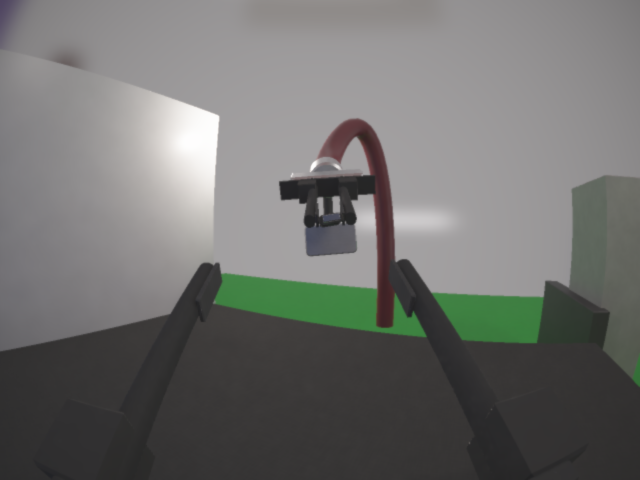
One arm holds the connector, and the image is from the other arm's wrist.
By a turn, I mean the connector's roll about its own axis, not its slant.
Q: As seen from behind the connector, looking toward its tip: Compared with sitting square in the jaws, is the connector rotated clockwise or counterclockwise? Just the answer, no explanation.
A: clockwise

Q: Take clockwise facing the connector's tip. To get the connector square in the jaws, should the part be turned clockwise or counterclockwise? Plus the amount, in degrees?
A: 6° clockwise
